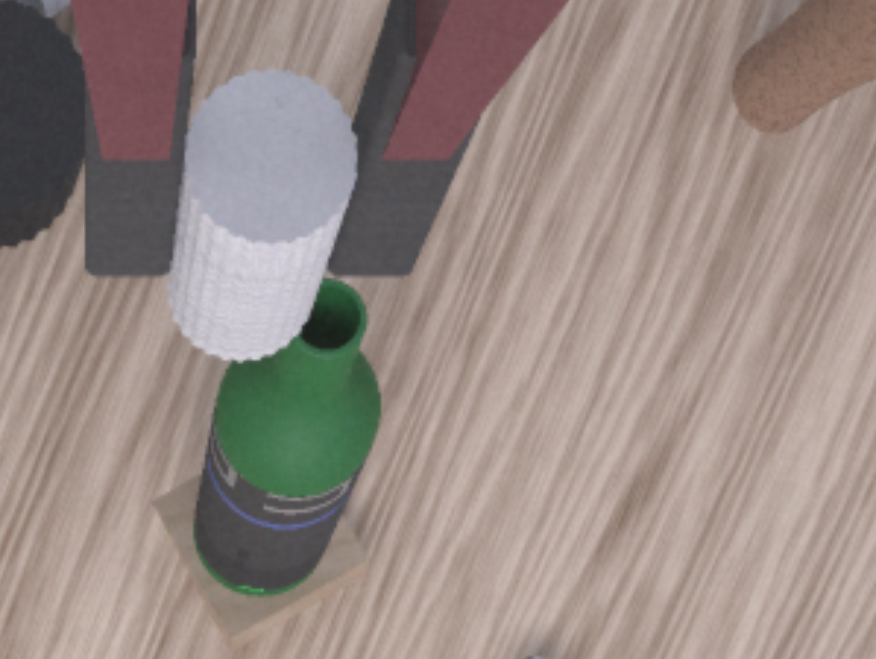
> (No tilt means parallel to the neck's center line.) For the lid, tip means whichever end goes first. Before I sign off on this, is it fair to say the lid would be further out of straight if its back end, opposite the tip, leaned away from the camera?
No
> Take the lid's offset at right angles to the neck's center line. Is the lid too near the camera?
Yes
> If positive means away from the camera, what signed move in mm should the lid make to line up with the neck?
+13.7 mm
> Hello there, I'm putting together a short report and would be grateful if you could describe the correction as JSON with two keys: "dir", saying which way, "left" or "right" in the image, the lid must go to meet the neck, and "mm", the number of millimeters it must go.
{"dir": "right", "mm": 11.2}
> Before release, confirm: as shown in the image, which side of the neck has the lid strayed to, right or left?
Left
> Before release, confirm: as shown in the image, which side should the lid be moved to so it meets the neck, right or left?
Right
